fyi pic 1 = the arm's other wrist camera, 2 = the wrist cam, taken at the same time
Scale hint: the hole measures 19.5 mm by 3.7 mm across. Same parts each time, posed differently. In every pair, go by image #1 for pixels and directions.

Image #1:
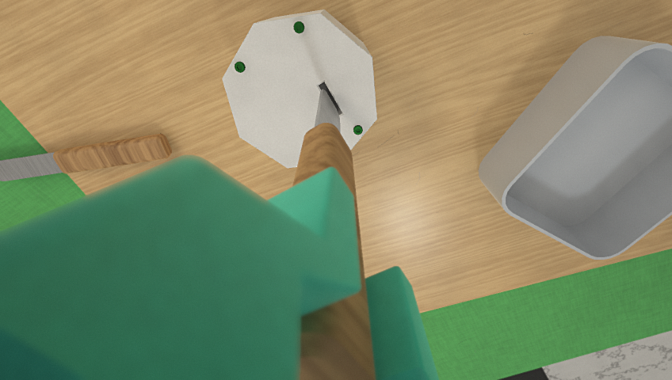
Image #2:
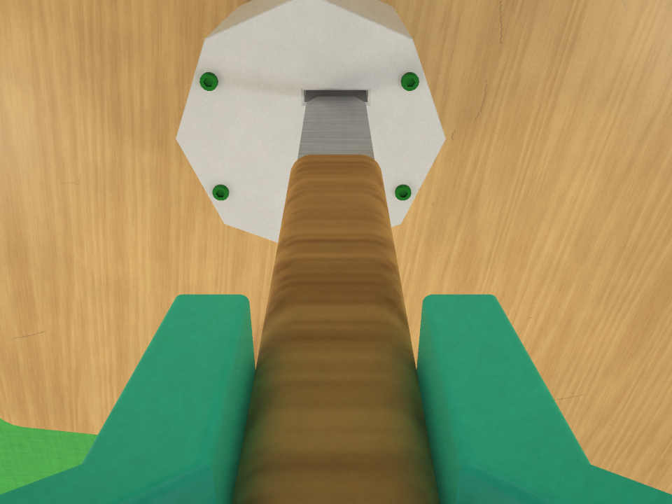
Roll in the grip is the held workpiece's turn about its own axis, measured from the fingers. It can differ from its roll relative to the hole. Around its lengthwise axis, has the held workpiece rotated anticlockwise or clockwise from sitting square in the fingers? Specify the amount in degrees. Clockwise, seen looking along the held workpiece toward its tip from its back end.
0°

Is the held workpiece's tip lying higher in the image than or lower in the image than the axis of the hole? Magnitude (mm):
0 mm

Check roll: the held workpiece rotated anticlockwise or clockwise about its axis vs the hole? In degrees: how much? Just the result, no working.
0°
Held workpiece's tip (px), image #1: [330, 100]
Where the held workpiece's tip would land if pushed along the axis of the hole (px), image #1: [330, 99]
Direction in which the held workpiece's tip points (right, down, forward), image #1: [0.00, -0.50, 0.87]

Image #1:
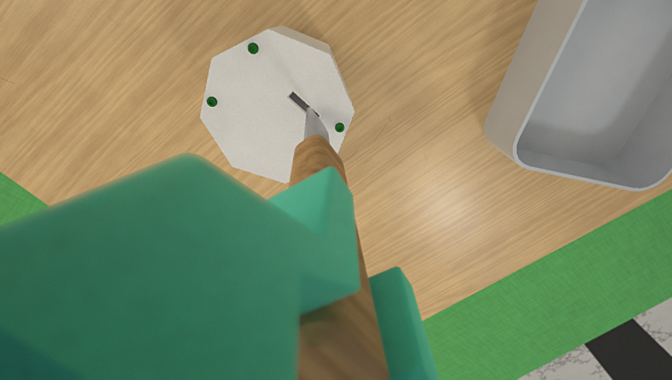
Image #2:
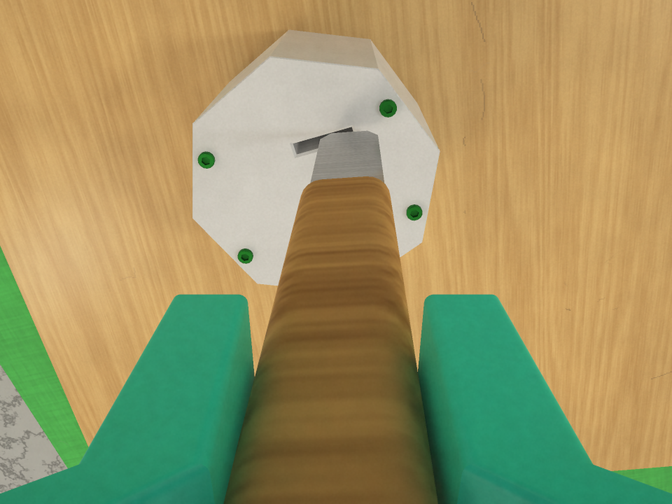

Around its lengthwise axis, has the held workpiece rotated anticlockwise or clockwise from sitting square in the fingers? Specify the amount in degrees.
5° anticlockwise

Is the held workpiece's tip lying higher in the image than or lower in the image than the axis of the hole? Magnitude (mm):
5 mm lower

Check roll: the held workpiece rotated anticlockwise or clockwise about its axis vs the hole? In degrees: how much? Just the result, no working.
12° clockwise
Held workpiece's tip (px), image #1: [317, 117]
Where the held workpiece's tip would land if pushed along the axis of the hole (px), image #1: [317, 116]
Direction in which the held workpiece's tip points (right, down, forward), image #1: [-0.06, -0.44, 0.90]

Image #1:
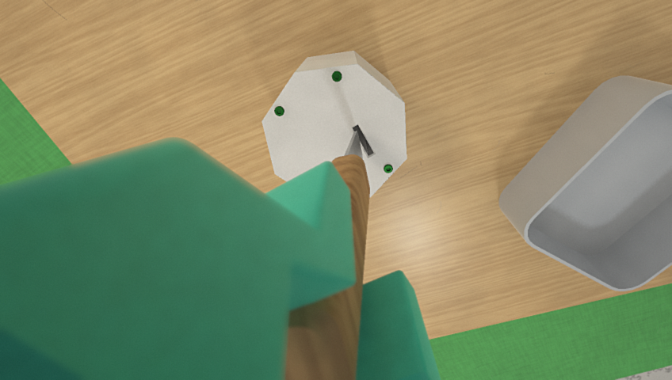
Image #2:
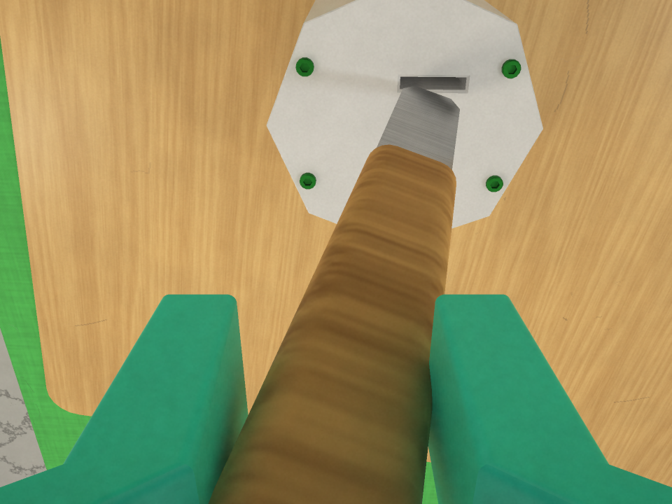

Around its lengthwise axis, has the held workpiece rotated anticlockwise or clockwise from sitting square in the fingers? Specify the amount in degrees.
17° clockwise

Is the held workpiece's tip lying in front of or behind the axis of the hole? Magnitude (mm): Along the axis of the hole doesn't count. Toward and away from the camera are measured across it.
1 mm behind

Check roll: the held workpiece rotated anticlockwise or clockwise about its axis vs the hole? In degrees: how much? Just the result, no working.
17° clockwise
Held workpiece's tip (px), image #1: [359, 143]
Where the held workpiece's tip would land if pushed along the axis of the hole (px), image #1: [359, 142]
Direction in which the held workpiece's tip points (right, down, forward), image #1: [0.12, -0.33, 0.93]

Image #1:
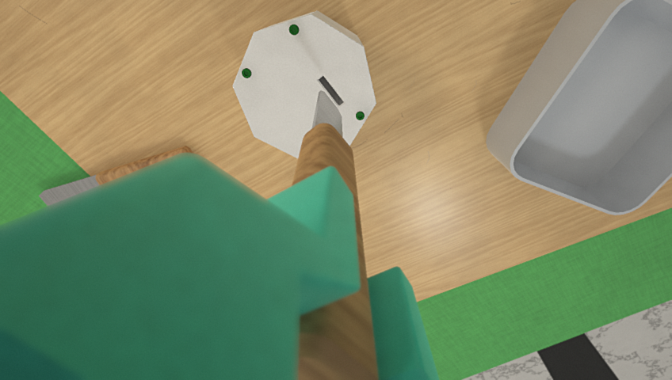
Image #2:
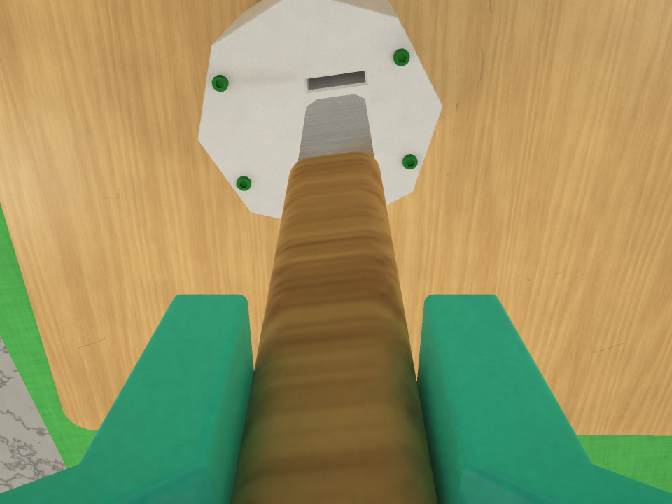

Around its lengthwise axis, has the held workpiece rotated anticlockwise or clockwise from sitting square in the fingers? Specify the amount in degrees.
8° anticlockwise

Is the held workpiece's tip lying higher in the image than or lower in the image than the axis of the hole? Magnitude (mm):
0 mm

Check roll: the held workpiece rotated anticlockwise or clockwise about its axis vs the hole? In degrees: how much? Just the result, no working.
0°
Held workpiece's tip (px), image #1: [330, 100]
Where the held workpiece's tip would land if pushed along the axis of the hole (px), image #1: [331, 91]
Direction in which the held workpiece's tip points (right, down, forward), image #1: [0.00, -0.50, 0.87]
